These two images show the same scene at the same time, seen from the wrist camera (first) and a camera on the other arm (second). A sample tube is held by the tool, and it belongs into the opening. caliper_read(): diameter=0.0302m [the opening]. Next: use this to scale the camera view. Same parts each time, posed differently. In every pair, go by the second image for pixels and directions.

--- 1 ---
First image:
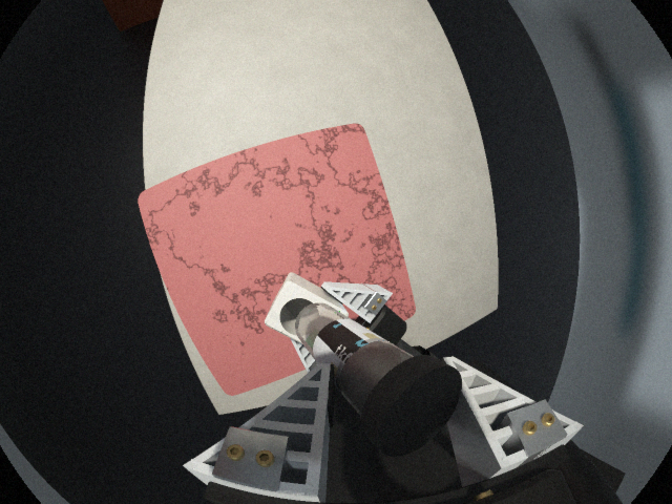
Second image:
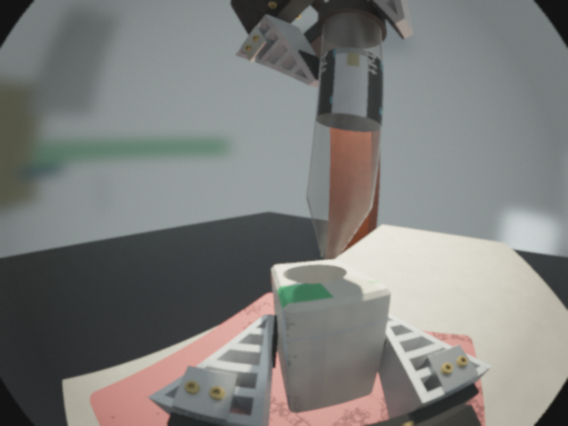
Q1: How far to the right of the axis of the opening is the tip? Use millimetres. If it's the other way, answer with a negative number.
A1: 6.7
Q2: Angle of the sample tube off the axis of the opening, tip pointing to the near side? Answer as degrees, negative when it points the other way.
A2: -11
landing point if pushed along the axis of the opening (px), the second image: (329, 271)
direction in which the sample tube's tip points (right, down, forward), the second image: [-0.11, 0.97, 0.21]

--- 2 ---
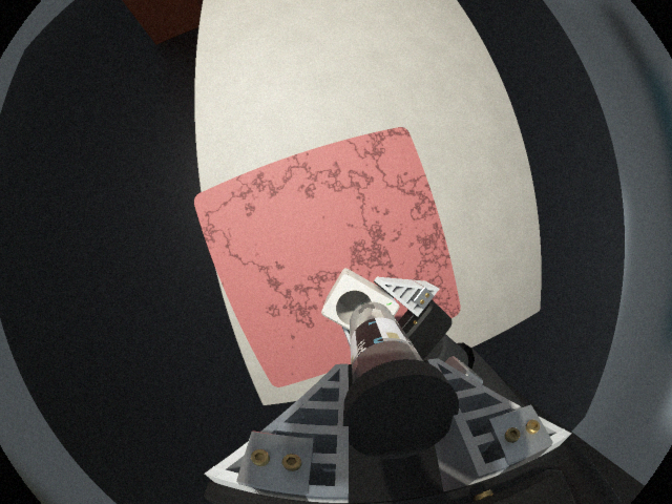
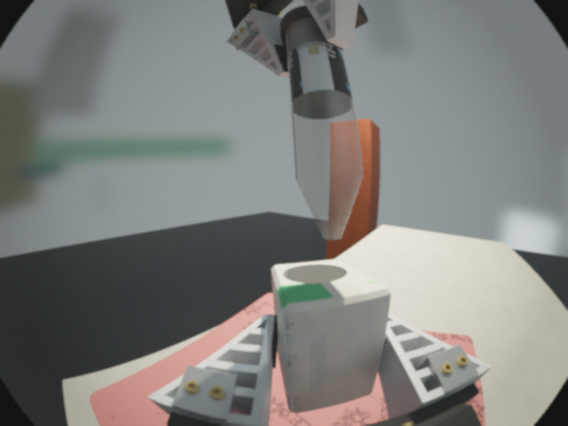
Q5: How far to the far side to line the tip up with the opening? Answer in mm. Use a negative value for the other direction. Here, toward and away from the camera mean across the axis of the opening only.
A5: 5.5
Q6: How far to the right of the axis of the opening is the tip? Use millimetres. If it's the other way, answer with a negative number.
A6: 8.0
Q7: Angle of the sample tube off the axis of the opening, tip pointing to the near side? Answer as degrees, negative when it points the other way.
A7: 0
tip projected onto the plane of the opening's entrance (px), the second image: (332, 275)
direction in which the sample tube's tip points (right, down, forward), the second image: [0.05, 1.00, 0.00]
